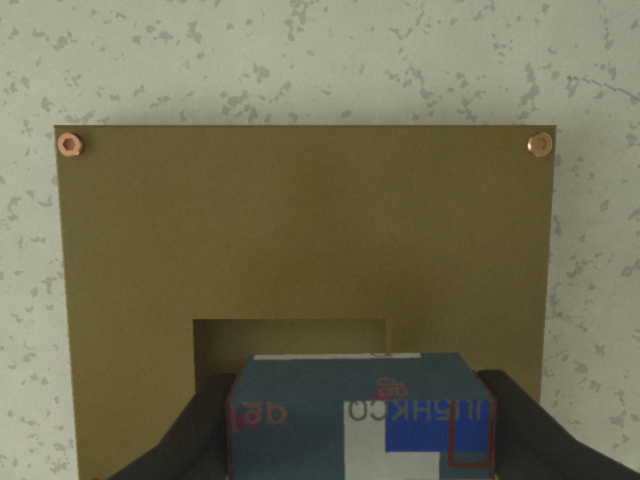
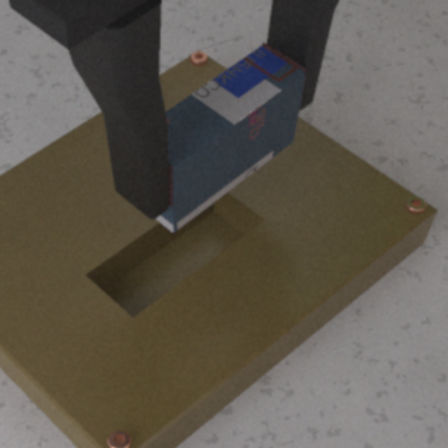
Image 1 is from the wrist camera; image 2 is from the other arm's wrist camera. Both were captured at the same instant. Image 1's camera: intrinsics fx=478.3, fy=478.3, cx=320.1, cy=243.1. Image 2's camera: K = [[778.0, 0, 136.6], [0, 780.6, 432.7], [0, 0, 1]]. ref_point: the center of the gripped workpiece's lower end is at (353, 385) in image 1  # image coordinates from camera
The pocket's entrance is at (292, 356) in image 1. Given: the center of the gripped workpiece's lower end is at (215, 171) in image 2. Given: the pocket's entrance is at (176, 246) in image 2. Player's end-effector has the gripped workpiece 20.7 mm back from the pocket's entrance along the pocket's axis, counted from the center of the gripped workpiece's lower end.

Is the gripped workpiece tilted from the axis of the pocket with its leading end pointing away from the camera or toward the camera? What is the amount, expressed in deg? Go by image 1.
toward, 1°

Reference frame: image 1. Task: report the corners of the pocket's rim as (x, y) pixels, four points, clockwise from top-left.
(192, 319), (392, 318), (391, 393), (195, 394)

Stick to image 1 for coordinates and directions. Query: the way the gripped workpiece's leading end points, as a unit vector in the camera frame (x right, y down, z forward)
[0.01, -0.14, 0.99]

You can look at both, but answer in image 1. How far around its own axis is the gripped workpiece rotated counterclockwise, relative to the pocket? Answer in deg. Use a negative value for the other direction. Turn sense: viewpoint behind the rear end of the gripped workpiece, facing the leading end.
1

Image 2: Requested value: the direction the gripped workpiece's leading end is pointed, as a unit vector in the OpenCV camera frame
[0.04, 0.45, 0.89]

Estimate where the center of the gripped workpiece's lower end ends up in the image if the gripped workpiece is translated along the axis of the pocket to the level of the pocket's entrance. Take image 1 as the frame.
(348, 355)

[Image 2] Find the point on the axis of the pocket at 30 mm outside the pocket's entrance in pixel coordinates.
(177, 175)

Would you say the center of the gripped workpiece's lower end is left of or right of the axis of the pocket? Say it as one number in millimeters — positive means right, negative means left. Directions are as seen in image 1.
16.1

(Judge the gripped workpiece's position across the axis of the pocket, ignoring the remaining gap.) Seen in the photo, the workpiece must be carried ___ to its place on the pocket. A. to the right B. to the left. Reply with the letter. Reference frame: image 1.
B

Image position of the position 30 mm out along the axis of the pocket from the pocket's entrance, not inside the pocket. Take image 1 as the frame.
(286, 404)

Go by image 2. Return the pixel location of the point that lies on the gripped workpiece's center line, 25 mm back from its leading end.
(220, 103)

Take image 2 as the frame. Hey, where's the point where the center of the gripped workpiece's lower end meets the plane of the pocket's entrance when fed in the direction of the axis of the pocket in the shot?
(212, 220)

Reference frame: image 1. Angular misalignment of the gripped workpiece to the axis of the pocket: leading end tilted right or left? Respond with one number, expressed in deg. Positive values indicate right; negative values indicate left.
1

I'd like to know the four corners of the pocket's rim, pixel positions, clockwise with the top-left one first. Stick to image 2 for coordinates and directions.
(85, 274), (215, 182), (265, 219), (132, 317)

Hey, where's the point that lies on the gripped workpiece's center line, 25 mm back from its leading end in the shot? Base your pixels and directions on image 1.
(360, 441)
